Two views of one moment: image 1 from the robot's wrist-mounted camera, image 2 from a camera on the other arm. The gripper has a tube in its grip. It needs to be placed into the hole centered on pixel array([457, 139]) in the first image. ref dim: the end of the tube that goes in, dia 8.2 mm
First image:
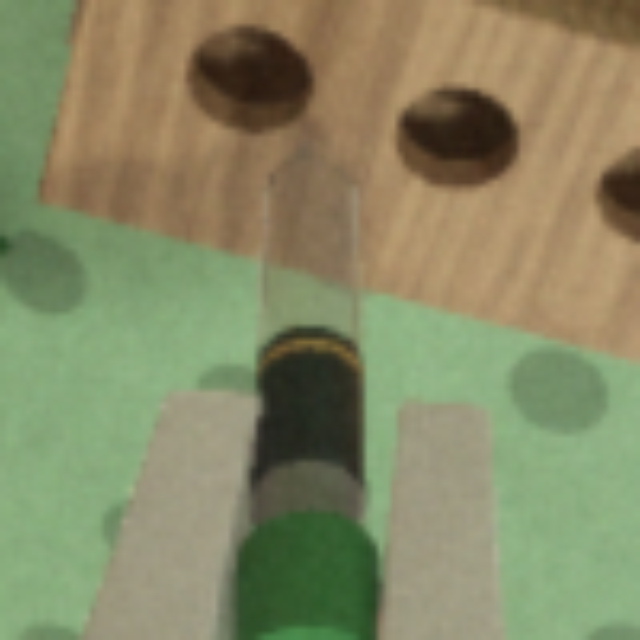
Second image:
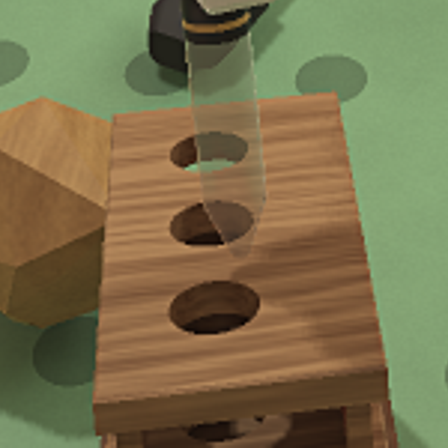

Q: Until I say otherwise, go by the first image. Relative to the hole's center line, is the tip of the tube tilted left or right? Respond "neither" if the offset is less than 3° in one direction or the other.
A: Left
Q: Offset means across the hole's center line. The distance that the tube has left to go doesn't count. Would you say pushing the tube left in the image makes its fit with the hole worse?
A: Yes
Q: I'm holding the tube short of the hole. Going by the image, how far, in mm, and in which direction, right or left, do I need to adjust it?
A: 12.9 mm, right
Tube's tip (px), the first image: (311, 149)
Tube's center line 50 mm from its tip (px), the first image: (307, 565)
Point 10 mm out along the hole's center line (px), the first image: (452, 205)
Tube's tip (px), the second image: (240, 254)
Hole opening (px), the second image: (211, 223)
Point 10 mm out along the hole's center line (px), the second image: (206, 154)
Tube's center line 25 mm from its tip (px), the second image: (220, 66)
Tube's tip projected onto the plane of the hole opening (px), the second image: (241, 272)
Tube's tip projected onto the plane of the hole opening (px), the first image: (313, 133)
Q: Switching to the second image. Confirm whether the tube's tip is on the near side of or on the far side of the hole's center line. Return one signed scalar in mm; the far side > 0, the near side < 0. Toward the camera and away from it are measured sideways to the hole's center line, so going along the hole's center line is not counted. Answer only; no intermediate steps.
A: -12.5
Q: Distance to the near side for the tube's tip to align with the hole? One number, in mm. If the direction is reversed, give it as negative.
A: -12.5
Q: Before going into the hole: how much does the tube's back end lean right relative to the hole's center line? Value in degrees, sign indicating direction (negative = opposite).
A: -2
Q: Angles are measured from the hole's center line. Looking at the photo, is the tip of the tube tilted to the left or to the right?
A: To the right.
